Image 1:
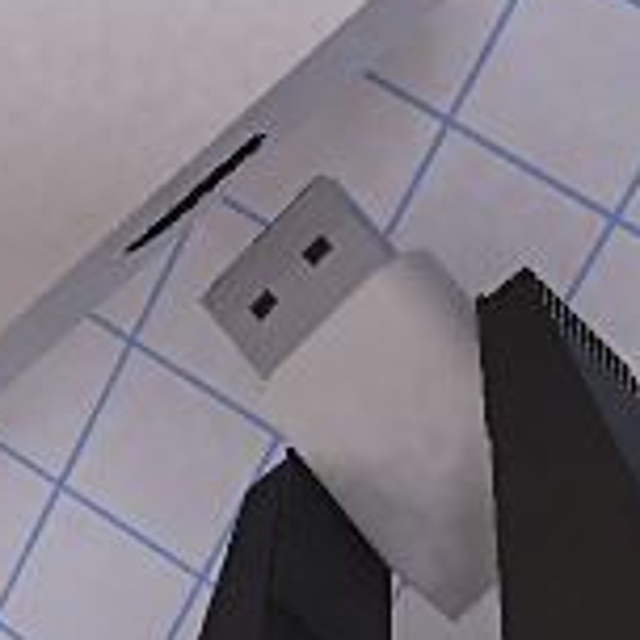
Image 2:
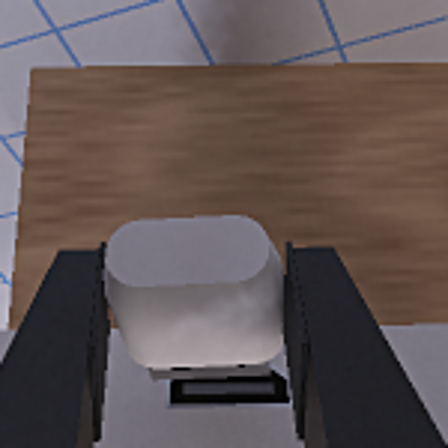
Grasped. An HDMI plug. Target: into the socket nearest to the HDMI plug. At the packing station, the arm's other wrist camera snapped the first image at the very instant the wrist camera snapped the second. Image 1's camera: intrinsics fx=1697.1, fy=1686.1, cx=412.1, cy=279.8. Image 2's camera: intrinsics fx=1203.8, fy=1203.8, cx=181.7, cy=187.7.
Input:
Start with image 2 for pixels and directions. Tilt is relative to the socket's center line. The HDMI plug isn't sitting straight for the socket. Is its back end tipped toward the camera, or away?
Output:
Toward

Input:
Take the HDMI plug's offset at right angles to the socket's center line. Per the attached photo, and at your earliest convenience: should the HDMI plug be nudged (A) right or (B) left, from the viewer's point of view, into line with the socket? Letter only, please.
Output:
A

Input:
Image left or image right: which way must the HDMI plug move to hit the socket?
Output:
Image right

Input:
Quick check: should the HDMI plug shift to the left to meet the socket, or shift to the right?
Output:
It should shift to the right.

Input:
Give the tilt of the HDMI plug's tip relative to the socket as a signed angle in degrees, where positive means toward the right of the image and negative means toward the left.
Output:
+4°
